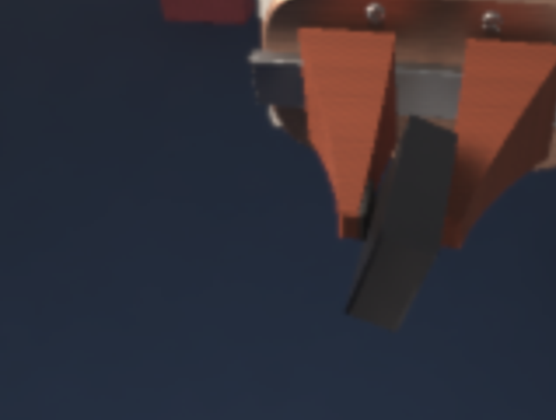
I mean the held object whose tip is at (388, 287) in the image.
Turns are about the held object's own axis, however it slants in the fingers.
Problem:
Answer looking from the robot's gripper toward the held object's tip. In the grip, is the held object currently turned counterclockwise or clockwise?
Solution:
Counterclockwise
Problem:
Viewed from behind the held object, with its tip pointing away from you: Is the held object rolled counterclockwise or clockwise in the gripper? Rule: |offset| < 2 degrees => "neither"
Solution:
Counterclockwise
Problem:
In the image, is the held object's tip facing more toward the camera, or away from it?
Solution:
Toward
